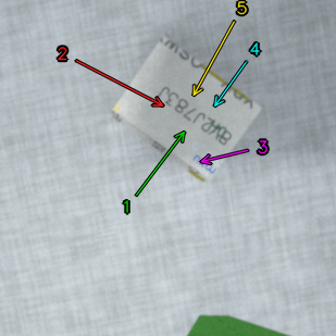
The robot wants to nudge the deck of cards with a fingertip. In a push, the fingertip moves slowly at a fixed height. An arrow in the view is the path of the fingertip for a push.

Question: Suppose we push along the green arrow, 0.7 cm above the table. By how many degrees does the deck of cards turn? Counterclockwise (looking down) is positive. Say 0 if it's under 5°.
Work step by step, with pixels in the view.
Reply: The push goes from [136, 195] to [184, 132].
In the view, it goes mostly up.
The center of mass is at [183, 112].
The push's line passes right of the center of mass.
Pushing up, right of the center of mass, turns it counterclockwise.
Answer: 19
